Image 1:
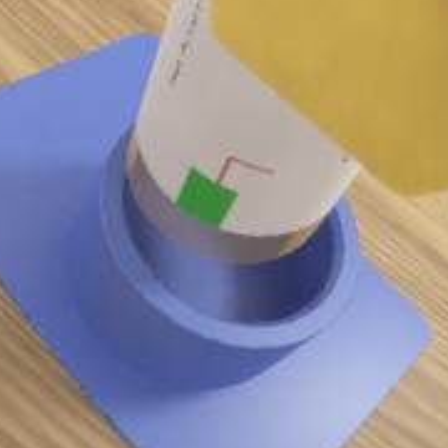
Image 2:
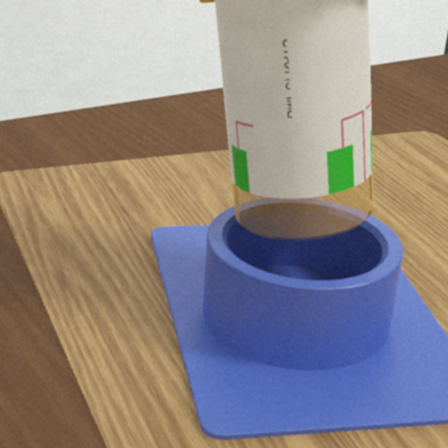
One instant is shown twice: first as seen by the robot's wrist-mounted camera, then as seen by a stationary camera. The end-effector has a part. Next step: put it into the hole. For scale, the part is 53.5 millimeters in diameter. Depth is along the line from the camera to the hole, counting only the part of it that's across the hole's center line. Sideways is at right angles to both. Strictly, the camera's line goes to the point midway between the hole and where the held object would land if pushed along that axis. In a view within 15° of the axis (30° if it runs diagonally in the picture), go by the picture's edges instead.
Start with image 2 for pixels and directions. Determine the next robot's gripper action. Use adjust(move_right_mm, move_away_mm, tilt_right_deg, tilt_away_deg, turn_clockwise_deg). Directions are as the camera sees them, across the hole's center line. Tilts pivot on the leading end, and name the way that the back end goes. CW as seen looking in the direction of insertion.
adjust(1.4, -9.7, 9, -2, 0)
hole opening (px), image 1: (238, 216)
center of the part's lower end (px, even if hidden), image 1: (227, 175)
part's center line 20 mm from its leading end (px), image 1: (249, 133)
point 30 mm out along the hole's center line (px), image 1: (292, 154)
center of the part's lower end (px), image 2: (304, 213)
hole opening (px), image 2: (304, 238)
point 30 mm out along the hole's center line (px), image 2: (313, 166)
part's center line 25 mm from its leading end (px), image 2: (300, 152)
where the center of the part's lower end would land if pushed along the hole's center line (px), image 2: (302, 226)
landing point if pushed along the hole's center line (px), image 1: (218, 187)
